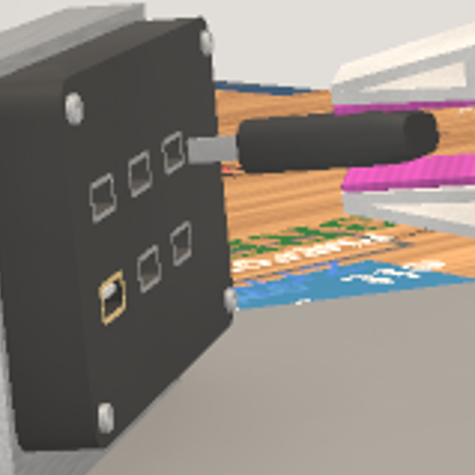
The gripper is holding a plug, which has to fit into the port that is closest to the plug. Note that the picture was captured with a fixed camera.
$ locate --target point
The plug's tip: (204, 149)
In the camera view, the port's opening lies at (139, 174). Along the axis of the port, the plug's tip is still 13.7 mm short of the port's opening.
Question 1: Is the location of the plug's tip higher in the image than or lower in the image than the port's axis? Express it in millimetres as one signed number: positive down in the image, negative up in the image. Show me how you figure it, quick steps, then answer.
Leading end at (204, 149), port at (139, 174)
Gap along the axis ≈ 13.7 mm
Pushed straight in, it lands at (132, 153)
Its miss has a component of 20.5 px up in the image
Scale that way ≈ 5.4 px/mm
Offset = 20.5 / 5.4 = 3.8 mm
Final answer: -3.8

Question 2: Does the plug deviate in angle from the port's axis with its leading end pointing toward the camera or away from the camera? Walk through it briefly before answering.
If it were straight, the plug would be seen about 76° from end-on
It's seen about 58° from end-on
Its back end leans 76 - 58 = 18° toward the camera, so its leading end points away from the camera
Final answer: away

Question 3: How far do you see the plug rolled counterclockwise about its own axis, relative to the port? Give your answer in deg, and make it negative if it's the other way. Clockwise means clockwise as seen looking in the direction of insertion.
-7

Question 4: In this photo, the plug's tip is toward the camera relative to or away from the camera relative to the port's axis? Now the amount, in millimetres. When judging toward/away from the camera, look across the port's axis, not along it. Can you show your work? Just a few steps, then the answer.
Leading end at (204, 149), port at (139, 174)
Gap along the axis ≈ 13.7 mm
Pushed straight in, it lands at (132, 153)
Its miss has a component of 6.1 px toward the camera
Scale that way ≈ 1.45 px/mm
Offset = 6.1 / 1.45 = 4.2 mm
Final answer: toward, 4.2 mm
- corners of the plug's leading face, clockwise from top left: (186, 139), (220, 136), (222, 160), (188, 163)
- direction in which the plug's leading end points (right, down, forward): [-0.88, 0.04, 0.48]
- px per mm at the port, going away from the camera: 1.4
